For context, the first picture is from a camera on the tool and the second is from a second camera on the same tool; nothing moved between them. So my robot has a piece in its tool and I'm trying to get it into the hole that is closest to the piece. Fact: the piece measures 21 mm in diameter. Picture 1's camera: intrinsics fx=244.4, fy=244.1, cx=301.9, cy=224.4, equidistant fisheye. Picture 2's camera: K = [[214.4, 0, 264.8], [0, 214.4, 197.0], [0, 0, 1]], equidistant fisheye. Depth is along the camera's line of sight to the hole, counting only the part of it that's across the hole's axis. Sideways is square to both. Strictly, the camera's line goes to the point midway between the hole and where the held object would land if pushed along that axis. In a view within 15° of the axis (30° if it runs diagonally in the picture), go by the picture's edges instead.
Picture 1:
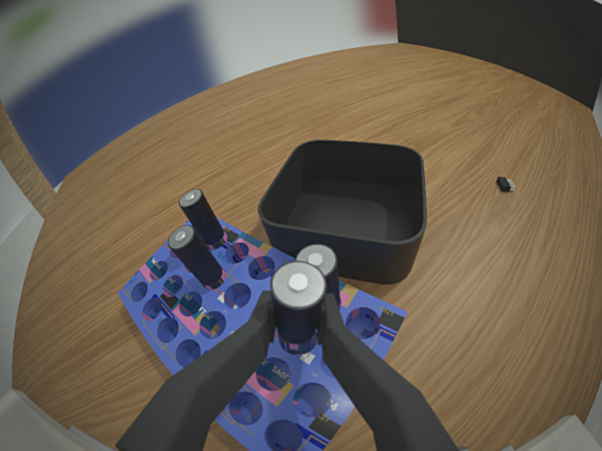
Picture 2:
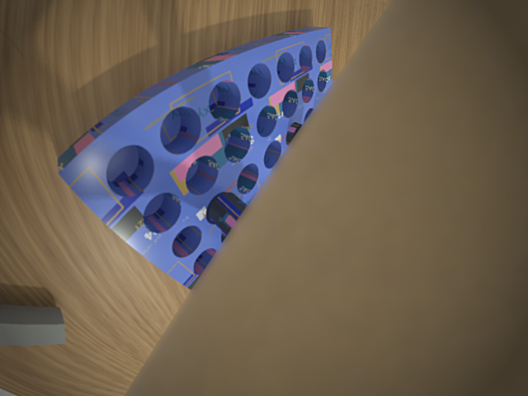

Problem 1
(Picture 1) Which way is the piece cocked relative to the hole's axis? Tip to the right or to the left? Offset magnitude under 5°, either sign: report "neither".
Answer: left

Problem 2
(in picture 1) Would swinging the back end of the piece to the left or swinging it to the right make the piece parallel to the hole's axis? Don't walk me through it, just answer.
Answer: left

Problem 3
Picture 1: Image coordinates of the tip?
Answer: (295, 338)

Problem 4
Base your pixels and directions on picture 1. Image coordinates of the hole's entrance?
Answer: (300, 338)

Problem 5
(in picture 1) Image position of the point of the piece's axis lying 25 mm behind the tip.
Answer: (296, 325)

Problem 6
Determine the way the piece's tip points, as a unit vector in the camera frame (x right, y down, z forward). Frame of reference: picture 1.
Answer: [-0.04, 0.69, 0.72]

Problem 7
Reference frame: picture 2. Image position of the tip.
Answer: (222, 206)

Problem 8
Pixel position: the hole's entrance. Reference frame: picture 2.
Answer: (219, 208)

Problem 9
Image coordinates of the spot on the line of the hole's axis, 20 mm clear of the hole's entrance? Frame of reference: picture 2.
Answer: (243, 223)

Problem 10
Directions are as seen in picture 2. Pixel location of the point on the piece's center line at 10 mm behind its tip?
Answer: (232, 216)

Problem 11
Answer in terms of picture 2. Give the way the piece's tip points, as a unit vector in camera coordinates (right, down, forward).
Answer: [-0.71, -0.56, 0.44]

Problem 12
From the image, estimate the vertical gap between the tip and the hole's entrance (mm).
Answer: 2.0

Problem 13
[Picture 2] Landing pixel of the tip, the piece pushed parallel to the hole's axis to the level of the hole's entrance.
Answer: (219, 205)

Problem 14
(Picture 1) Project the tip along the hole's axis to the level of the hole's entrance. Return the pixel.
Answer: (296, 339)
